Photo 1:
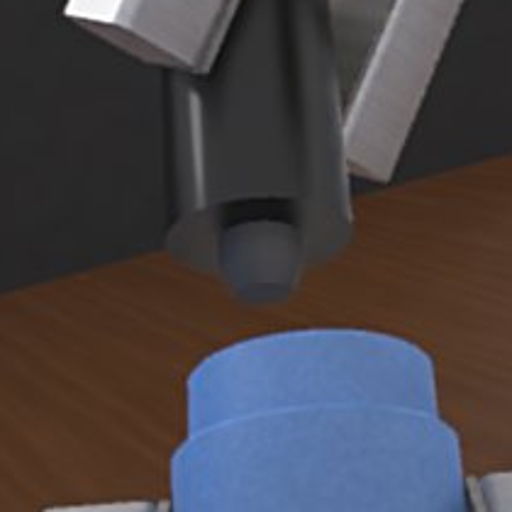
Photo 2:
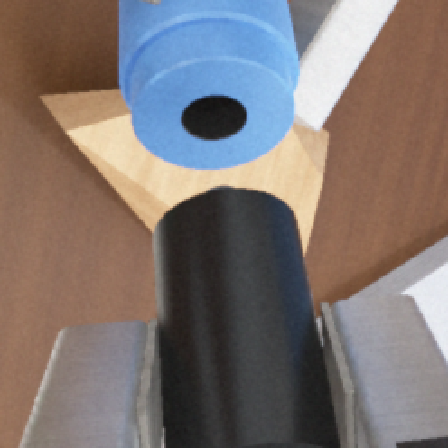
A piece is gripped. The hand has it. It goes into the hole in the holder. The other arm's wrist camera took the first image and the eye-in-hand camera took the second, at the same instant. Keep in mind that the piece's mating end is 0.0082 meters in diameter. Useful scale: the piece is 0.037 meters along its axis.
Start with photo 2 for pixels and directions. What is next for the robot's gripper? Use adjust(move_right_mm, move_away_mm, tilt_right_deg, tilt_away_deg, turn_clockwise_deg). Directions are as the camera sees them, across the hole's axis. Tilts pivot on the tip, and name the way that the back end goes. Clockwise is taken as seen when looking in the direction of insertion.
adjust(0.1, -5.1, -1, 0, 0)
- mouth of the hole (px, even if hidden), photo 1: (310, 374)
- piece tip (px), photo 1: (263, 294)
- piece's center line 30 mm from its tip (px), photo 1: (246, 32)
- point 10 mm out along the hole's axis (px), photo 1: (303, 273)
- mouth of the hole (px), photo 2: (214, 118)
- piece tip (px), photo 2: (221, 199)
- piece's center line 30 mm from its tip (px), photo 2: (248, 415)
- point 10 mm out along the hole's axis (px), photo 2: (219, 175)
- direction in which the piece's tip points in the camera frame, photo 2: [-0.16, -0.70, 0.70]
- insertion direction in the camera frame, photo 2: [-0.14, -0.70, 0.70]
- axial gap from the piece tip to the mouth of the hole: 9.6 mm
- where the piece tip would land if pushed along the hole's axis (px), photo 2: (216, 144)
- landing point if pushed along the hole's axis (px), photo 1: (268, 390)
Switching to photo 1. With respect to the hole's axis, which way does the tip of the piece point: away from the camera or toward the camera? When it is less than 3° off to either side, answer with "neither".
neither
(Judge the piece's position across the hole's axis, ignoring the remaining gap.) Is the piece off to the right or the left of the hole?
It's off to the left.
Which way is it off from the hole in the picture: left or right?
Left
